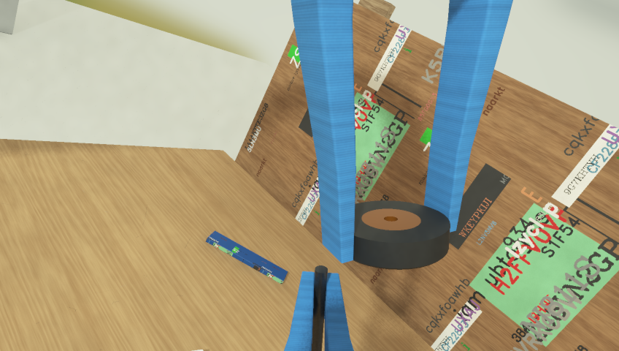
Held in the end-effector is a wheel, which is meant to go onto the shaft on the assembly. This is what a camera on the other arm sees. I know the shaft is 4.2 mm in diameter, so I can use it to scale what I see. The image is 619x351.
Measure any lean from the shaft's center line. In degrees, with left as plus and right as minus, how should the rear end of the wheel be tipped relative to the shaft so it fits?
-5°

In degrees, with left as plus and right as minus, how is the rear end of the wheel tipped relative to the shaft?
+5°

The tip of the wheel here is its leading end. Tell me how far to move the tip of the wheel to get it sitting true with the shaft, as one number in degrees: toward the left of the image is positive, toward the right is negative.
5°

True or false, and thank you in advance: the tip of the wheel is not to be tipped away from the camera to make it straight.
False

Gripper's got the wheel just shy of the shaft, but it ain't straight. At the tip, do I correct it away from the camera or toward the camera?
Away

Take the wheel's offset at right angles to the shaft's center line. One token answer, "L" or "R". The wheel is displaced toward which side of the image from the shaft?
R

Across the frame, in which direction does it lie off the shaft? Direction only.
right

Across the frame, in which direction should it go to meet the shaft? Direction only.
left

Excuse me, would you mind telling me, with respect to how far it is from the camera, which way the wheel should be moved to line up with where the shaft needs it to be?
Nearer the camera

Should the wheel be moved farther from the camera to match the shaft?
No

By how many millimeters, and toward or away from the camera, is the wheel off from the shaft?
14.4 mm away from the camera.
